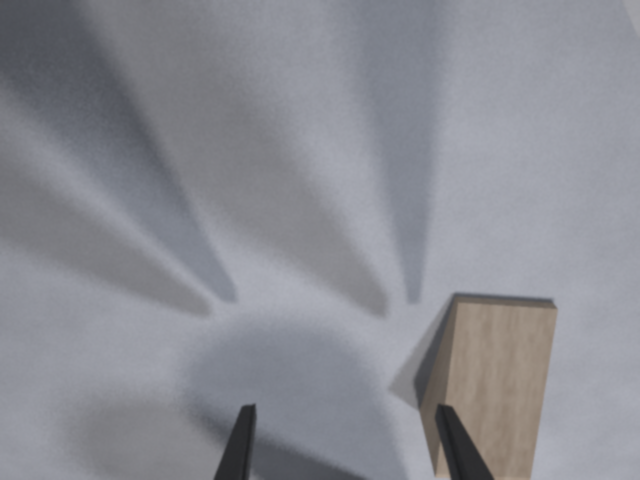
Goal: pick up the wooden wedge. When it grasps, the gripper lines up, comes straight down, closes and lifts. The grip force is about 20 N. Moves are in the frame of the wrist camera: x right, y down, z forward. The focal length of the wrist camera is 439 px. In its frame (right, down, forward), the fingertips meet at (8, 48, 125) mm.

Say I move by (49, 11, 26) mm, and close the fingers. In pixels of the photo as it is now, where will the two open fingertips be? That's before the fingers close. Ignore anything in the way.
(409, 414) and (556, 414)

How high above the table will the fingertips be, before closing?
11 mm

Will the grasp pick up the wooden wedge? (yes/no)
yes

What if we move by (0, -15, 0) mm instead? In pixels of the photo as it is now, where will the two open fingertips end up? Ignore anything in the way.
(256, 356) and (435, 357)

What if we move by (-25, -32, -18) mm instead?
(143, 308) and (352, 308)
